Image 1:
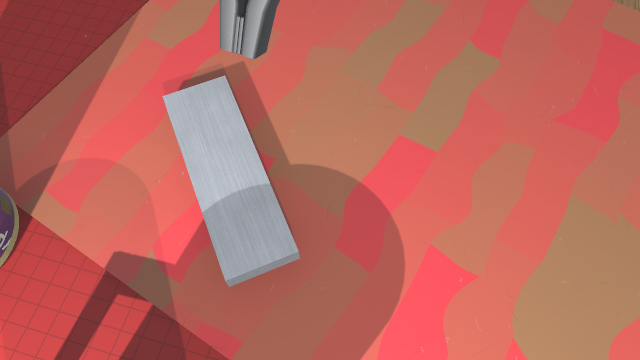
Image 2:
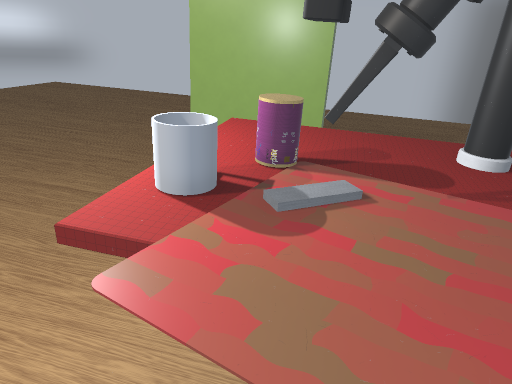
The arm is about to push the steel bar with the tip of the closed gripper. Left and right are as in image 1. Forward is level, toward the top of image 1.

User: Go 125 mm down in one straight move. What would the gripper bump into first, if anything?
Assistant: The steel bar
